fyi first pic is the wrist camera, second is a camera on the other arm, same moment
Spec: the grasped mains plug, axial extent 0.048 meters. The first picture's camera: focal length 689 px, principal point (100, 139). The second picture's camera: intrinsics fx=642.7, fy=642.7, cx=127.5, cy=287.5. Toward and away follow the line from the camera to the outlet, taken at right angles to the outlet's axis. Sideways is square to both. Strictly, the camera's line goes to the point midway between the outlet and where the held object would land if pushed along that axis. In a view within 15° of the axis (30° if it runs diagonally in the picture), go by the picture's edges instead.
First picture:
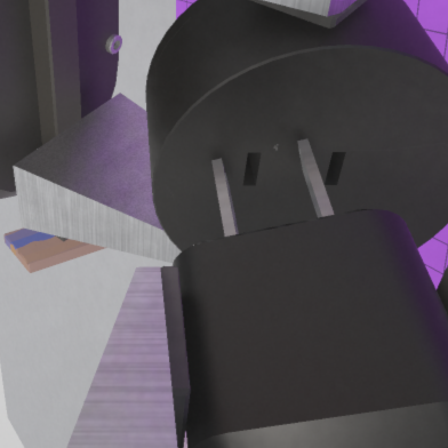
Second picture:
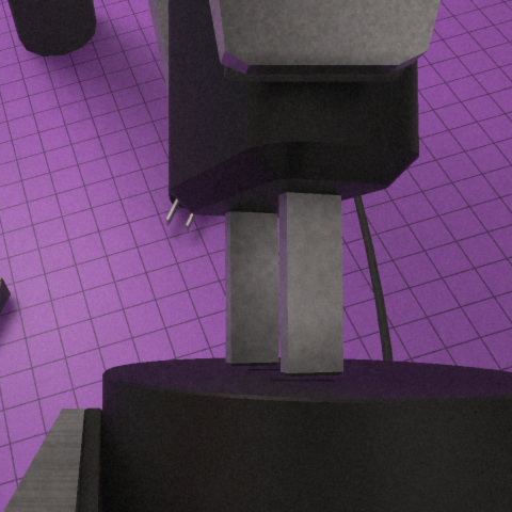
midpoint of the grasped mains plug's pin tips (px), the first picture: (262, 163)
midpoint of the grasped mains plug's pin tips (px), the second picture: (279, 370)
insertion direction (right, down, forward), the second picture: [0.00, 1.00, -0.04]
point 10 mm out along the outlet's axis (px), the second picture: (286, 290)
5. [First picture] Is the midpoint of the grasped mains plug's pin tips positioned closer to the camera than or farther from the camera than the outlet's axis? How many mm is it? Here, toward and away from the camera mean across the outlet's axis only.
3.7 mm closer
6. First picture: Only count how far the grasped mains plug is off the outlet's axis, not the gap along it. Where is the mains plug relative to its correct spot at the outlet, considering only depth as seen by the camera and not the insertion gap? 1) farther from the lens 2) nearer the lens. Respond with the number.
2
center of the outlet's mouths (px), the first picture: (293, 169)
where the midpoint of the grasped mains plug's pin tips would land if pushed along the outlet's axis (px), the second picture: (279, 379)
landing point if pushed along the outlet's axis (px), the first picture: (260, 158)
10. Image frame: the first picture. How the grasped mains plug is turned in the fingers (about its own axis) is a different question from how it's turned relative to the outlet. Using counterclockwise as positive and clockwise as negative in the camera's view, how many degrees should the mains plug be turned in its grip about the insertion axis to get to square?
-17°
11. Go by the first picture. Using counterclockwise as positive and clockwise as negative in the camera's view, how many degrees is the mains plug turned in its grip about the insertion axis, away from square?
+17°
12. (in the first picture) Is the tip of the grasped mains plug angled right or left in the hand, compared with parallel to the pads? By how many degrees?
0 degrees
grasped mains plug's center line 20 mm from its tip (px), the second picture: (278, 189)
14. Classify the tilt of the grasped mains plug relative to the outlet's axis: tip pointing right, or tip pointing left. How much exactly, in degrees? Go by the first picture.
0 degrees
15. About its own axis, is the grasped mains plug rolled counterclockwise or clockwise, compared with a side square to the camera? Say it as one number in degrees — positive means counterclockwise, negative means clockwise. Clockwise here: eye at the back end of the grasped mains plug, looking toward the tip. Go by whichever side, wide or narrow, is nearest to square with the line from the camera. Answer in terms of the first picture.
-1
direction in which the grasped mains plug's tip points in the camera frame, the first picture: [0.01, -0.63, 0.77]
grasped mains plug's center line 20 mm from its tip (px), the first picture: (288, 266)
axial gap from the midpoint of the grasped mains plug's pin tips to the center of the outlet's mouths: 1.0 mm
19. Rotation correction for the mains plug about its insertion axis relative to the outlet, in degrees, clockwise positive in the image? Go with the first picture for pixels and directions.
+17
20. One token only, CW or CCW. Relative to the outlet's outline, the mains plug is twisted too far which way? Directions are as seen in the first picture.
CCW
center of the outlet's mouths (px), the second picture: (287, 374)
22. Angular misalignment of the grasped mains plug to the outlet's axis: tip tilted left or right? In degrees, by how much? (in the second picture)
0 degrees
